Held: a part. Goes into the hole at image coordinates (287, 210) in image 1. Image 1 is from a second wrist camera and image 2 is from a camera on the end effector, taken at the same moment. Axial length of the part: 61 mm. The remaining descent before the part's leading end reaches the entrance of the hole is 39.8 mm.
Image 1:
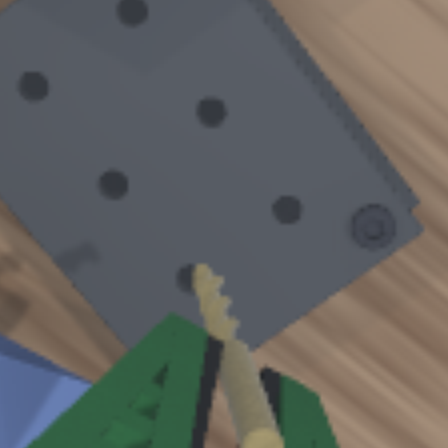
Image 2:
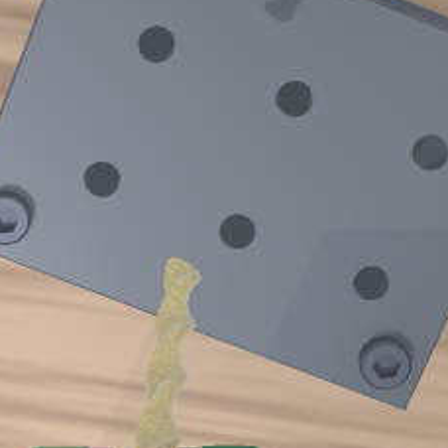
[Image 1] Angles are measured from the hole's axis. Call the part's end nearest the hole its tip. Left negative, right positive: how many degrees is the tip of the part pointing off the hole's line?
-8.4°
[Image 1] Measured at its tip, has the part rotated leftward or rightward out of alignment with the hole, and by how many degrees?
Leftward, 8.4°
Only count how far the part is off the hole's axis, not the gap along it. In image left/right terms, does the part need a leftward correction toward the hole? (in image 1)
No
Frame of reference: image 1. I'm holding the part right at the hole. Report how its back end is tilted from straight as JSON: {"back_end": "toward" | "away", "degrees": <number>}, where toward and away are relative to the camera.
{"back_end": "toward", "degrees": 6.3}
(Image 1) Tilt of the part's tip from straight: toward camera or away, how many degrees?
Away, 6.3°
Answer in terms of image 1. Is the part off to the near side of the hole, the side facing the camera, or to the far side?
near
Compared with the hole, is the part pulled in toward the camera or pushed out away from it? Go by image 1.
Pulled in
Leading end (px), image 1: [206, 276]
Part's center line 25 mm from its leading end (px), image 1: [224, 332]
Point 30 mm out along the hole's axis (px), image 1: [279, 275]
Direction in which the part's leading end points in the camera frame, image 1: [-0.17, -0.24, 0.96]
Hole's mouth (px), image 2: [101, 179]
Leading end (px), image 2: [183, 268]
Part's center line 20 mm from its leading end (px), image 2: [167, 375]
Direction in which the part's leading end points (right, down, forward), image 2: [0.11, -0.37, 0.92]
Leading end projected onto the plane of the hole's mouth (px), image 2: [174, 165]
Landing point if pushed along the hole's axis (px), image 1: [228, 188]
